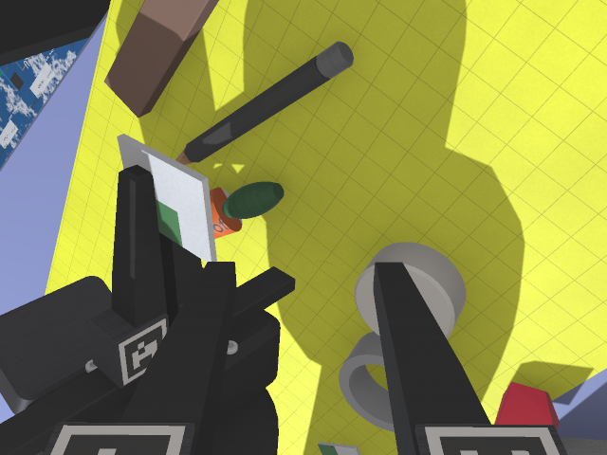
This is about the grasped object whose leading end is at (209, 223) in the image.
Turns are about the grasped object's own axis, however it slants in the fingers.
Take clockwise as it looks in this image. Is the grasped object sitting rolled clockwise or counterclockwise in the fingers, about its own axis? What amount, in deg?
Counterclockwise, 6 deg
